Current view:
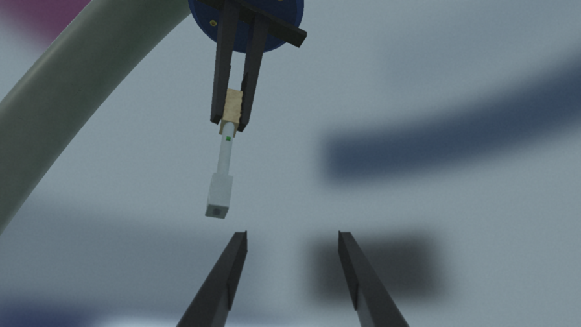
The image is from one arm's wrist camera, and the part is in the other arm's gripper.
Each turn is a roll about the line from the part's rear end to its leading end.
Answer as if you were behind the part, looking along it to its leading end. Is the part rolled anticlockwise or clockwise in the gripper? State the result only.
Clockwise
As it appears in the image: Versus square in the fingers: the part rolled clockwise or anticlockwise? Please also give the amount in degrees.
9 degrees anticlockwise
